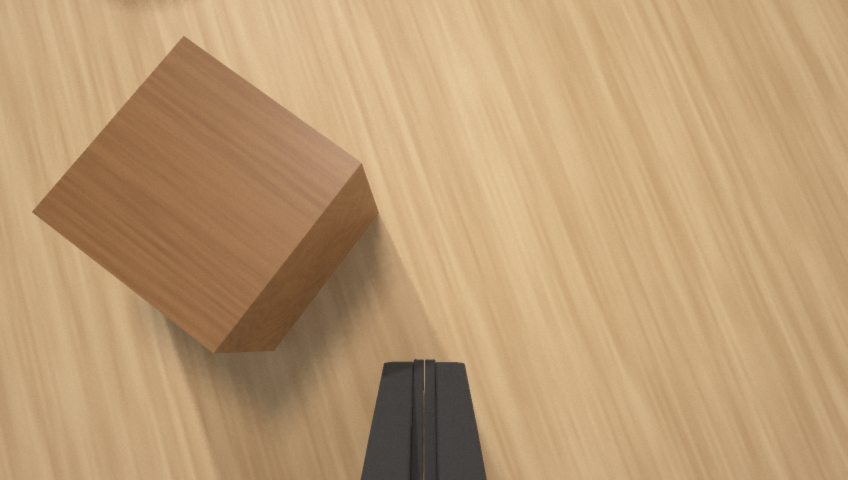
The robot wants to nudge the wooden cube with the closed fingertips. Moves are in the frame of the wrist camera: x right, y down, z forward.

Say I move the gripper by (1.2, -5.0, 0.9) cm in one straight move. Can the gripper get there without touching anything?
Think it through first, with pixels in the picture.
Path of the gripper's tip: (424, 377) to (479, 128)
Height above the table: 1.4 cm to 1.4 cm
Nothing is in the way.
Answer: Yes
